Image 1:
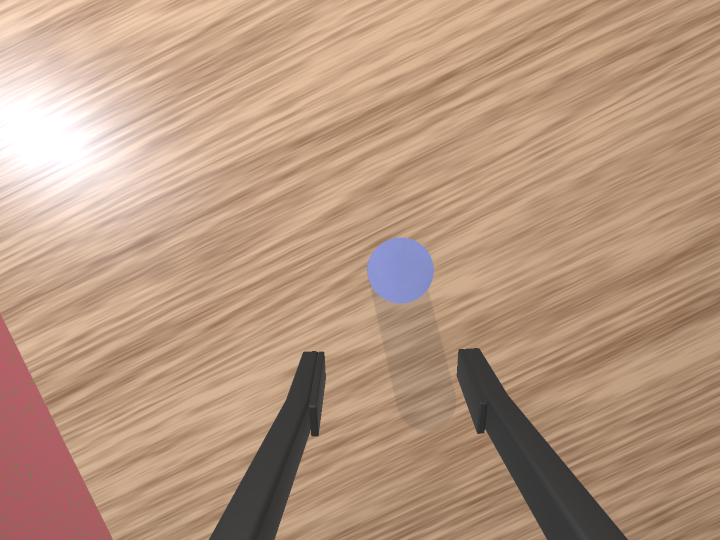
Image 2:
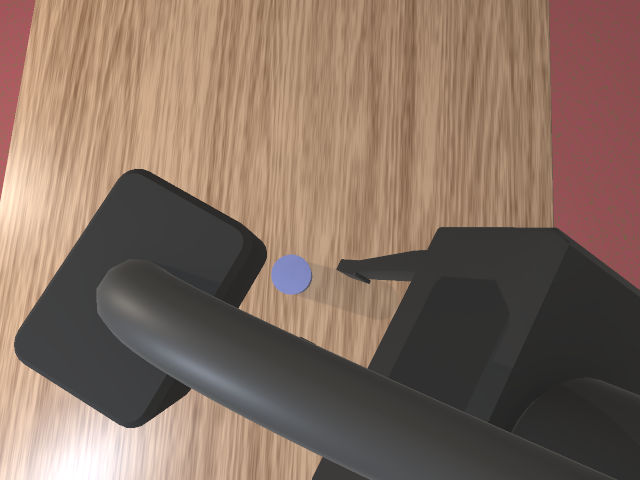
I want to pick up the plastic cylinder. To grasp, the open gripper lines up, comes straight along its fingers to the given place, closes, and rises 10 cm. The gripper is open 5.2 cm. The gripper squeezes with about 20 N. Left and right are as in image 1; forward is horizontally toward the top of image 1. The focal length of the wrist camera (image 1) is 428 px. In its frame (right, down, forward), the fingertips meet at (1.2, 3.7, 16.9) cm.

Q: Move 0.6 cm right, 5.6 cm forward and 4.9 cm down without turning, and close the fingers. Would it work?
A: No

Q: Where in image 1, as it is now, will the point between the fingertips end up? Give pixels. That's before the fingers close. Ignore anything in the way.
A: (397, 229)

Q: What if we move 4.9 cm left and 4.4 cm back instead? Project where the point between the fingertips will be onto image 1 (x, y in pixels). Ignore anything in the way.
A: (268, 474)

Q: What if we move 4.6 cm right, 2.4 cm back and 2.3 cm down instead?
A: (489, 406)
